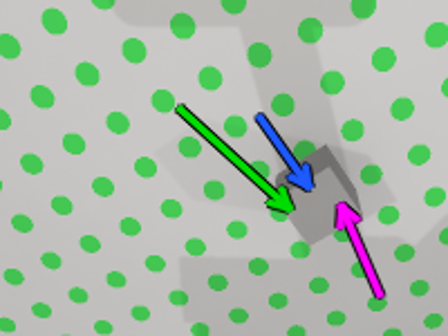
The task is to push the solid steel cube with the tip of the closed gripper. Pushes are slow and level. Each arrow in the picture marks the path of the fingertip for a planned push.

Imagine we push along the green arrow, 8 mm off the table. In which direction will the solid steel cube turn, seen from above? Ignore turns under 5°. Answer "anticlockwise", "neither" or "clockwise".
anticlockwise
